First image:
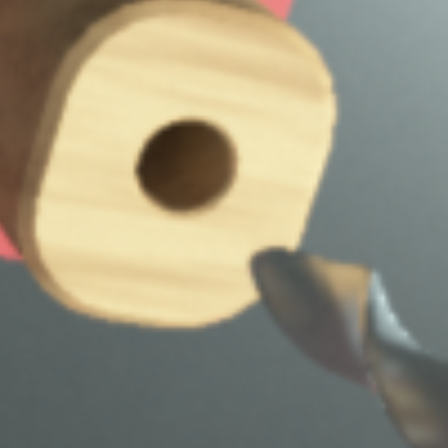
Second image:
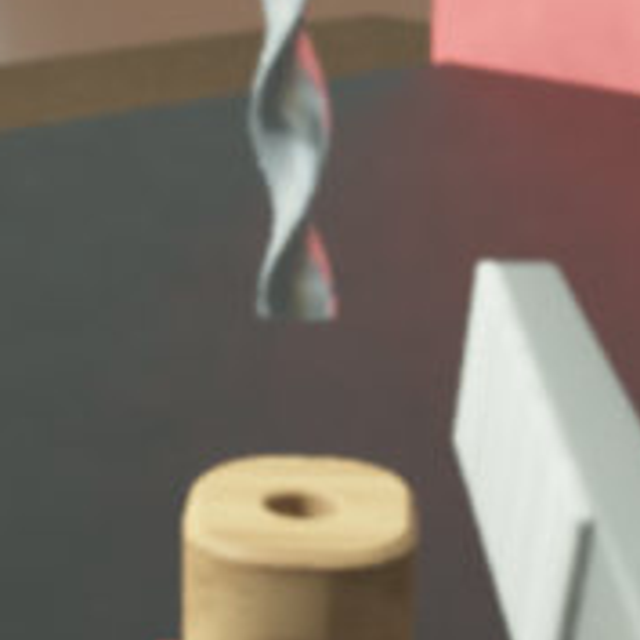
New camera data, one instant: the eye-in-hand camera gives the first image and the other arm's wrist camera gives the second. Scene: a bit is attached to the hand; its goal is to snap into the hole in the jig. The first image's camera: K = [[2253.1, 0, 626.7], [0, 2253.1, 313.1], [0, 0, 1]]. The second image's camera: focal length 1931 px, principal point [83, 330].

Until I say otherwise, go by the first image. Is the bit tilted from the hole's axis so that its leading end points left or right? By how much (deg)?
left, 3°

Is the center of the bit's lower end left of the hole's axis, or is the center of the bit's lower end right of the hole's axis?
right
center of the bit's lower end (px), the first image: [292, 271]
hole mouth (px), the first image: [185, 168]
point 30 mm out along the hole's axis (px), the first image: [305, 293]
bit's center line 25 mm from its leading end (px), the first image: [429, 388]
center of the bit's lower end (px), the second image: [296, 314]
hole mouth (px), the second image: [302, 503]
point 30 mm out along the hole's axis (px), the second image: [307, 270]
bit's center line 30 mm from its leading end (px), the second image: [287, 69]
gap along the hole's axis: 24 mm
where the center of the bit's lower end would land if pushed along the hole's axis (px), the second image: [293, 502]
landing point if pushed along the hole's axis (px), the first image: [196, 172]
